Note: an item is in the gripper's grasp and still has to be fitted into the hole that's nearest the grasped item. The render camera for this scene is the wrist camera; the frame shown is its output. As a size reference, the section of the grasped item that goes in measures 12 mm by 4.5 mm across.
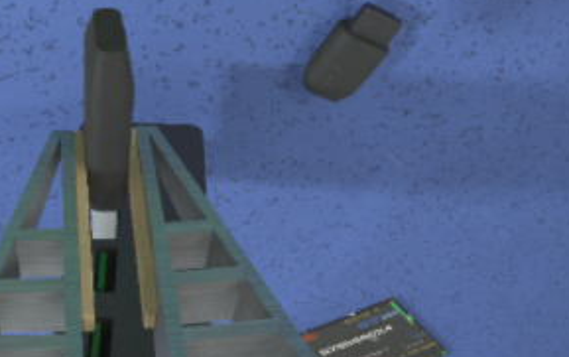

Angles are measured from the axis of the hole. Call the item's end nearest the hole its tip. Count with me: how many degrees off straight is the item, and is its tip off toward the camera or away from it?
2 degrees, toward the camera.

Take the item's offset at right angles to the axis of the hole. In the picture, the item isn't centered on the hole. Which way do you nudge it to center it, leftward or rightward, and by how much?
Rightward, 1.0 mm

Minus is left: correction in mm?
1.0 mm

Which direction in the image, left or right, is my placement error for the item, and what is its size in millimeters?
Left, 1.0 mm

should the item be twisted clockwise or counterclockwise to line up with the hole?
clockwise
